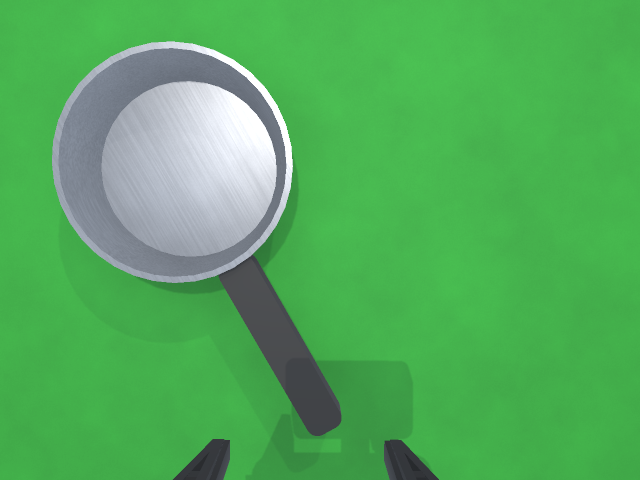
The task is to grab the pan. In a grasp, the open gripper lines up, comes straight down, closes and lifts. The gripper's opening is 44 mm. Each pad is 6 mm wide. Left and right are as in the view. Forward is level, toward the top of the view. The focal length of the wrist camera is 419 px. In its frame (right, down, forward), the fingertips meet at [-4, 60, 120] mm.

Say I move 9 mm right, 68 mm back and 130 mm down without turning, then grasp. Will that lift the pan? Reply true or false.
false
